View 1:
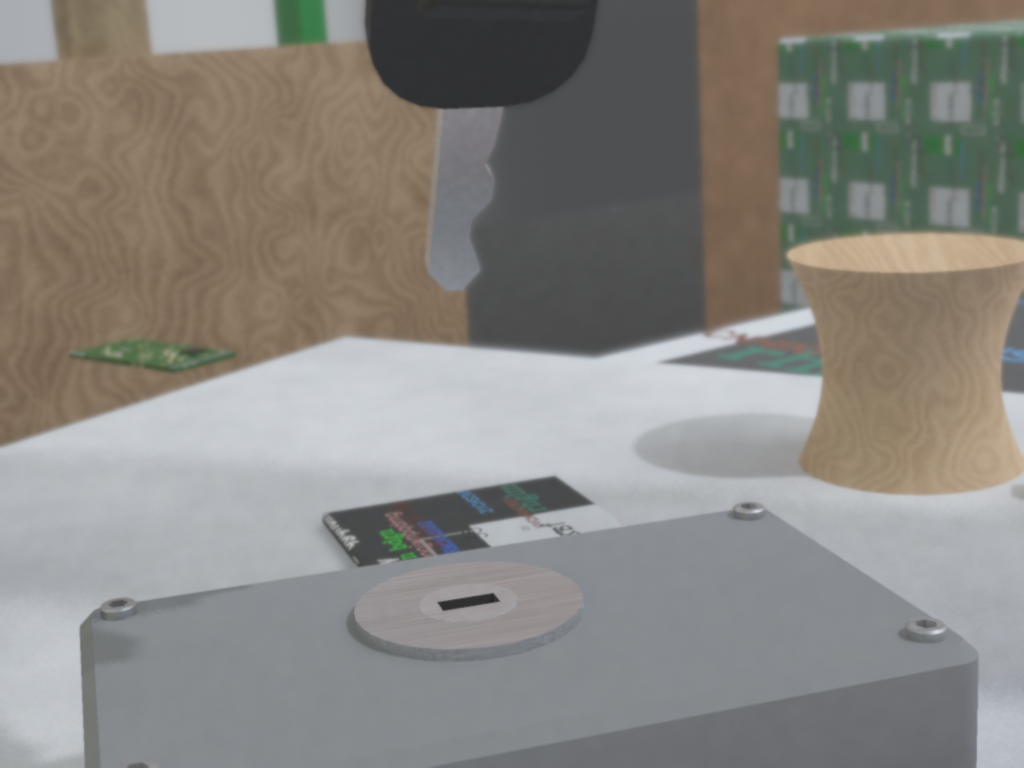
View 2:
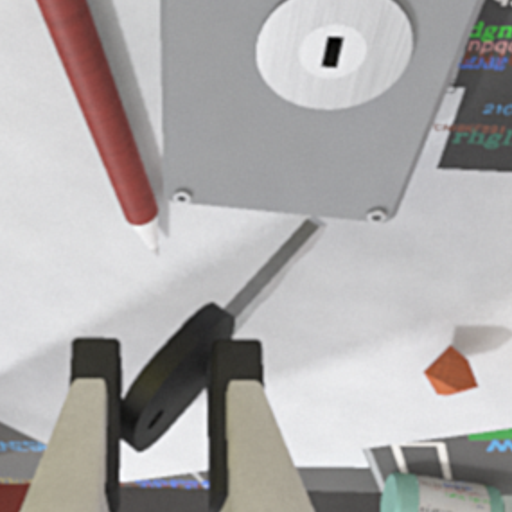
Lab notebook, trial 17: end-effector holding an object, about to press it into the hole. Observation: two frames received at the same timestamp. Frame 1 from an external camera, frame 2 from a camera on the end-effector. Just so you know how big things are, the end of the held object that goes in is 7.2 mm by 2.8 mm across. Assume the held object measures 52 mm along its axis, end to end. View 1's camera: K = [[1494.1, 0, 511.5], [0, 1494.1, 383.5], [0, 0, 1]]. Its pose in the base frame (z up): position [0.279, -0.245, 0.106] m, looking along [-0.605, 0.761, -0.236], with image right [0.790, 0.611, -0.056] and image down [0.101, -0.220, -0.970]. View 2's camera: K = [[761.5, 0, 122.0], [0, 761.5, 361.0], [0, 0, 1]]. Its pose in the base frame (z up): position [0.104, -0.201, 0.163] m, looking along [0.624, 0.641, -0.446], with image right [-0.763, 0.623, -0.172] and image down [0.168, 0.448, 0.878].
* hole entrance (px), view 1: (468, 602)
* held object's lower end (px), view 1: (452, 283)
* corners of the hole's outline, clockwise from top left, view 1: (436, 602), (493, 593), (500, 602), (443, 611)
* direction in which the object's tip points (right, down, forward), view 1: [-0.11, 0.72, 0.69]
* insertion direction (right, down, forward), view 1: [0.06, 0.97, 0.24]
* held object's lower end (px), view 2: (319, 223)
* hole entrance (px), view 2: (332, 52)
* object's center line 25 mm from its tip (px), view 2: (232, 318)
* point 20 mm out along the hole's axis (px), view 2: (327, 125)
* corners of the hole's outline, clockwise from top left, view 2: (327, 35), (344, 36), (337, 68), (320, 67)
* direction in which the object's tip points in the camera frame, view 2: [0.66, -0.69, 0.30]
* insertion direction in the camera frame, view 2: [0.17, -0.88, 0.45]
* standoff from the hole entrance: 42.9 mm
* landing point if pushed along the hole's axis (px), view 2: (331, 55)
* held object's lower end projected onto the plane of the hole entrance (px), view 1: (473, 601)
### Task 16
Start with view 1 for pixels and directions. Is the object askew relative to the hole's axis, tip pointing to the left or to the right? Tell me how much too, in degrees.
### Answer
7 degrees left
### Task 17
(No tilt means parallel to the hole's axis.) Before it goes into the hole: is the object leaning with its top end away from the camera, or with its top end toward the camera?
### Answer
toward
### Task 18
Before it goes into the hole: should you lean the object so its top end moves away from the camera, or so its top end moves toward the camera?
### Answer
away
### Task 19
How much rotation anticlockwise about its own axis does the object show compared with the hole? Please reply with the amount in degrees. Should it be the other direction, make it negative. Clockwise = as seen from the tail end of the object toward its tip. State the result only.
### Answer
-2
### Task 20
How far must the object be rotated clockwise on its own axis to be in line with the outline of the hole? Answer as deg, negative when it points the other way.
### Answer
-2
